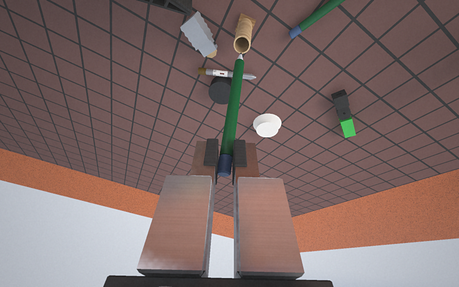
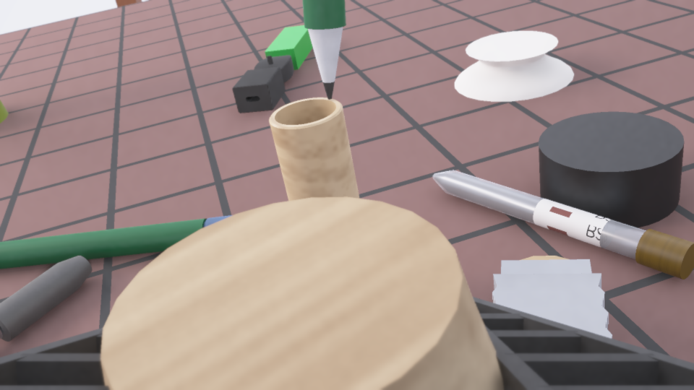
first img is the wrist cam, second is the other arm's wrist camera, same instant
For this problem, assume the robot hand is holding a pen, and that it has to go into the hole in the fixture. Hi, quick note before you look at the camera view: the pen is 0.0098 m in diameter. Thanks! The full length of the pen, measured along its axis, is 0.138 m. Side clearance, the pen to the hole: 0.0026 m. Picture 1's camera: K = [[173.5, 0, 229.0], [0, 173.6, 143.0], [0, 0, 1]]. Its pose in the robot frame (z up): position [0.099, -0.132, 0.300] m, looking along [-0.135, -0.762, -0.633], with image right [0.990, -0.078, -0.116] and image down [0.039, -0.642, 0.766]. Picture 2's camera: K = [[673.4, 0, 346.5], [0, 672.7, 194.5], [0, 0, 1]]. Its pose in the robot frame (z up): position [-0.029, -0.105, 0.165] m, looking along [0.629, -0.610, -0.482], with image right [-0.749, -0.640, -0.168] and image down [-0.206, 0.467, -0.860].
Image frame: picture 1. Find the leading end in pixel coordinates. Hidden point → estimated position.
[241, 52]

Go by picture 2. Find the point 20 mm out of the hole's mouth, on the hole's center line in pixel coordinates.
[287, 29]

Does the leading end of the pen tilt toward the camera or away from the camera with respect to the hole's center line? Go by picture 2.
Toward

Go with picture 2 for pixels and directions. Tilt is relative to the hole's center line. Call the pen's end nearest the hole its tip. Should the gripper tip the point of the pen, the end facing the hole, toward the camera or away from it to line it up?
Away from it

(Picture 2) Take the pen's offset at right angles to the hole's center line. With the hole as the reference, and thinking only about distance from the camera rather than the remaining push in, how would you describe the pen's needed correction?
Closer to the camera

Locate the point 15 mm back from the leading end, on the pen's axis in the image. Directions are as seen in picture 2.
[325, 36]

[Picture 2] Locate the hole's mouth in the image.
[305, 111]

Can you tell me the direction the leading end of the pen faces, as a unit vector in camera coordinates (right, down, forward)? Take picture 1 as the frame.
[0.12, -0.86, 0.50]

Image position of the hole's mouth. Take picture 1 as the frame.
[241, 45]

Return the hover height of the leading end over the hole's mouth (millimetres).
0 mm

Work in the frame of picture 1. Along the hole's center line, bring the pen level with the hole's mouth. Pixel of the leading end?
[241, 52]

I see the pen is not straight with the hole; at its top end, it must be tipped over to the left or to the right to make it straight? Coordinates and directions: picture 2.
It must be tipped to the left.

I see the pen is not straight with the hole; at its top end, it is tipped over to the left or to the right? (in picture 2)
It is tipped to the right.

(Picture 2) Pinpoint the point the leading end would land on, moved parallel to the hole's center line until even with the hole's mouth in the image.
[329, 99]

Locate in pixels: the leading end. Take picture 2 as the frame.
[329, 98]

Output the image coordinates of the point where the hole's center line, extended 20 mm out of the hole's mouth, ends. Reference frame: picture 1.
[240, 53]
